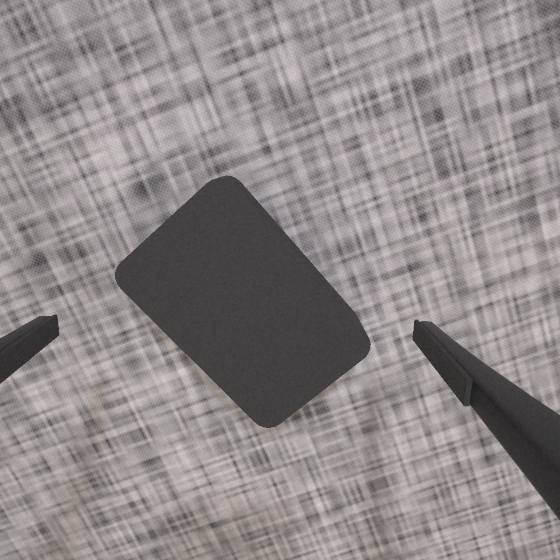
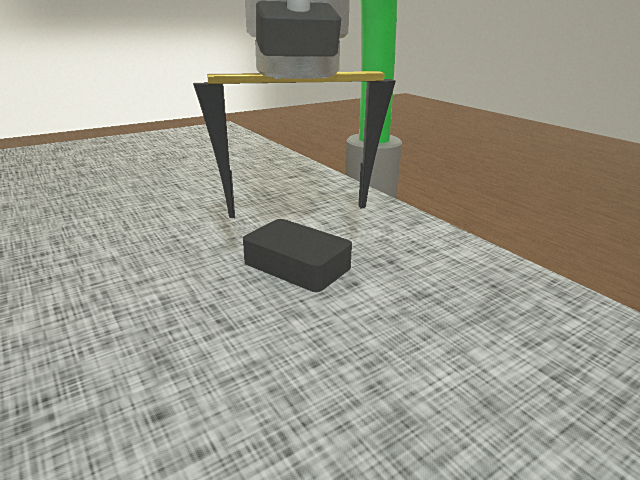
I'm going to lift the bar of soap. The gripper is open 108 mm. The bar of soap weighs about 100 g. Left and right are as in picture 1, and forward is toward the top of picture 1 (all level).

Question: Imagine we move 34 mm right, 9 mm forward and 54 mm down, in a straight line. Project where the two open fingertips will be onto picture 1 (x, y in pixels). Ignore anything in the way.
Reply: (198, 258) and (456, 262)

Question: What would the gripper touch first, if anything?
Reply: The bar of soap
